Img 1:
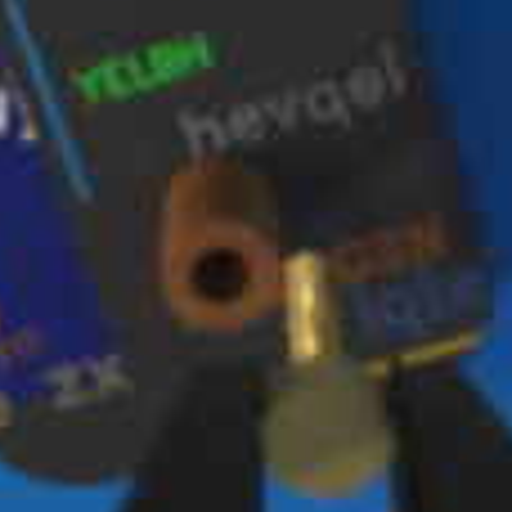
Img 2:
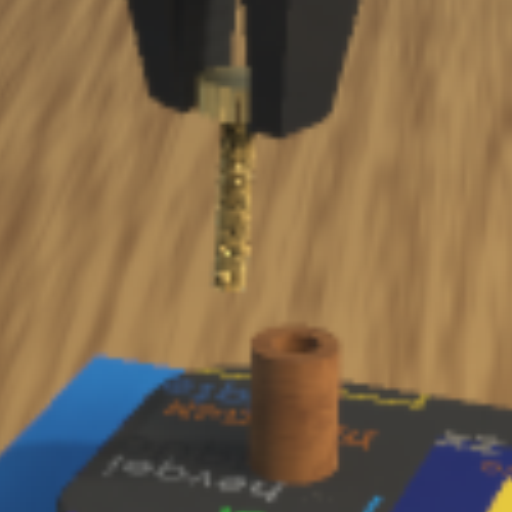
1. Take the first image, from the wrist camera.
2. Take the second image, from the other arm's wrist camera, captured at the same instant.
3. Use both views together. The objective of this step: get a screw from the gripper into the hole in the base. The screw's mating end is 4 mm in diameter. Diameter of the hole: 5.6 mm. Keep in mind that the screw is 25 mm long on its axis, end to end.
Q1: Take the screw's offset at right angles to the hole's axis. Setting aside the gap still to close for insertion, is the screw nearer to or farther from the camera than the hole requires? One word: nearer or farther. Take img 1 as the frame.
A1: nearer

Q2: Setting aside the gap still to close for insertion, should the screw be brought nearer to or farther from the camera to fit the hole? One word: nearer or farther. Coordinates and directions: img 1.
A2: farther

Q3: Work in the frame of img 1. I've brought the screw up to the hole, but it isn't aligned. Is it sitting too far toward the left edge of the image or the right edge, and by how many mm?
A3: The right edge, 7.6 mm

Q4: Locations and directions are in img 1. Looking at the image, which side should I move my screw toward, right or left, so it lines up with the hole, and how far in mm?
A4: Left, 7.6 mm

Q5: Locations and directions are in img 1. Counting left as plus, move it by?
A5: 7.6 mm

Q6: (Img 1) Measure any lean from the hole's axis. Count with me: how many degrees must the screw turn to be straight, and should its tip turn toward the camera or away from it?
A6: 4 degrees, away from the camera.

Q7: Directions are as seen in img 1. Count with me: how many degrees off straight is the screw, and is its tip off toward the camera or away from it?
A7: 4 degrees, toward the camera.

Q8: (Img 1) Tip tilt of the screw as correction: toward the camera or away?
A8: As correction, the tip should be tilted 4° away from the camera.
